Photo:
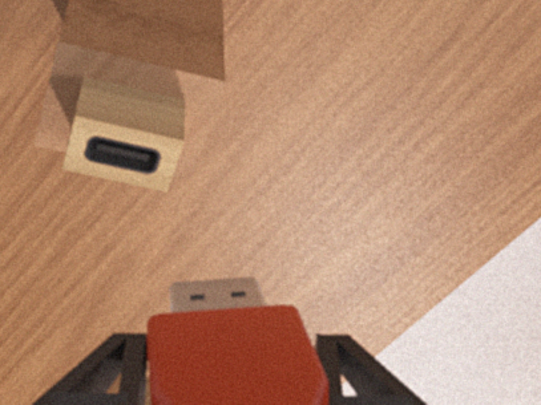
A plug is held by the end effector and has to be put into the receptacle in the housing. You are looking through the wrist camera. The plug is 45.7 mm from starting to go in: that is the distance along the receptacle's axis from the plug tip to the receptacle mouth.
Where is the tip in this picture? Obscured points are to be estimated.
[214, 292]
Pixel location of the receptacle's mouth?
[122, 155]
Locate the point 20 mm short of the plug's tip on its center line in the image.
[232, 372]
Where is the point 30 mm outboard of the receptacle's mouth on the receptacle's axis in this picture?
[108, 274]
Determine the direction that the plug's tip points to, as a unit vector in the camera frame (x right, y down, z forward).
[-0.10, -0.22, 0.97]
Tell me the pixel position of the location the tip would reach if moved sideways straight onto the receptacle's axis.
[98, 355]
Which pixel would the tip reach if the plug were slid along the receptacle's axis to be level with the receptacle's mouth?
[211, 99]
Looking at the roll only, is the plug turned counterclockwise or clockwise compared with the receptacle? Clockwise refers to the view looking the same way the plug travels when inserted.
counterclockwise
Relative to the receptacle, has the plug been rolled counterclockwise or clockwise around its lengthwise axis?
counterclockwise
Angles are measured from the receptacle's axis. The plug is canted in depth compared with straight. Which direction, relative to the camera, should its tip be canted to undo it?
Toward the camera
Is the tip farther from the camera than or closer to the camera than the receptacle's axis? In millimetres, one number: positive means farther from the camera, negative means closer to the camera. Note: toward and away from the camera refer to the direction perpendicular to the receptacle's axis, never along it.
-12.8
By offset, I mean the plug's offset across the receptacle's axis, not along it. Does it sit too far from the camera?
No.
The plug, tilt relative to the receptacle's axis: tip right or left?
left
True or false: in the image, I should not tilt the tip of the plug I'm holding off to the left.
True
